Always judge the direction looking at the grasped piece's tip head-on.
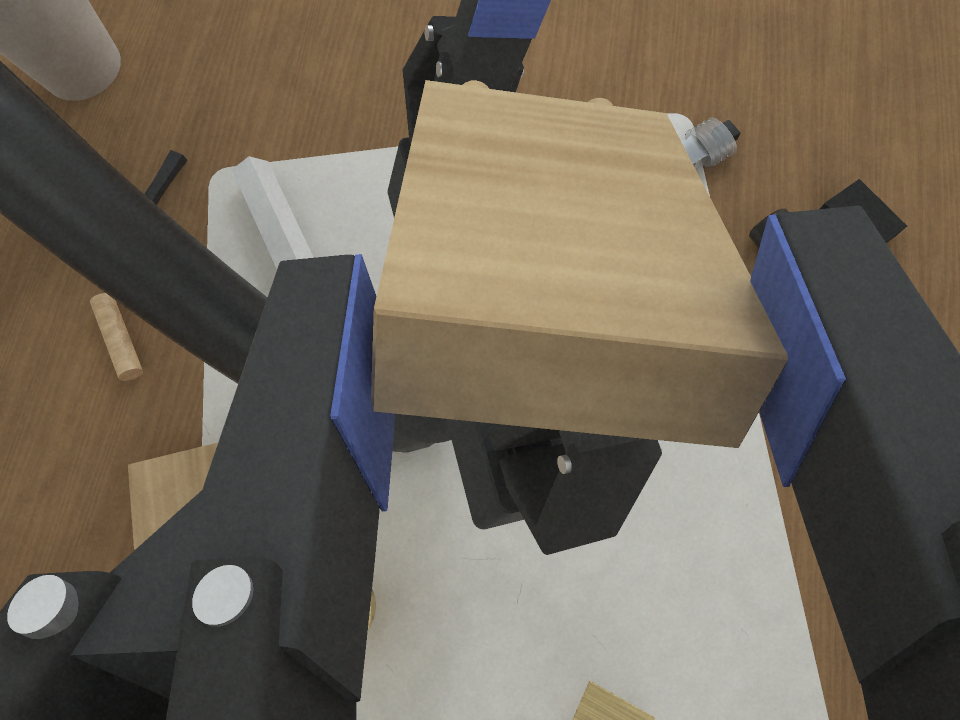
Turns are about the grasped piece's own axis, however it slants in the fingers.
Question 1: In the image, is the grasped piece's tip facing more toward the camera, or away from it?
Away
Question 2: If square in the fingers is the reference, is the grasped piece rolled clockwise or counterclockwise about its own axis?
Counterclockwise
